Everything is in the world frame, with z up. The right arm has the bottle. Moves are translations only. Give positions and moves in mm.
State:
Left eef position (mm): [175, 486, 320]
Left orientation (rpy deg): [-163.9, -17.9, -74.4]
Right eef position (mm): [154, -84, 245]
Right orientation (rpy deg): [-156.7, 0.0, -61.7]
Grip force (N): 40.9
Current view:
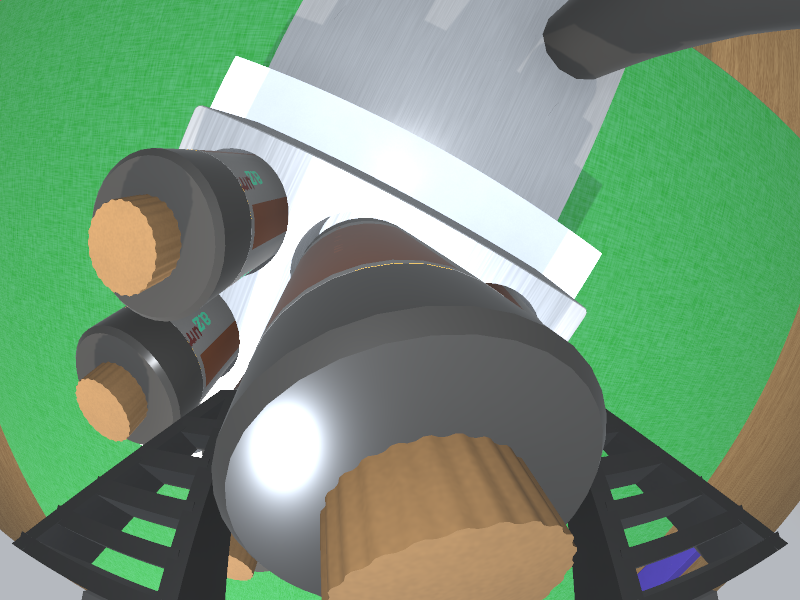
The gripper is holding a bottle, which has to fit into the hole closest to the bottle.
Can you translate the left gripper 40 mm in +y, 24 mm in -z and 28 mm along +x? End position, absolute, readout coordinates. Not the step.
[203, 526, 296]
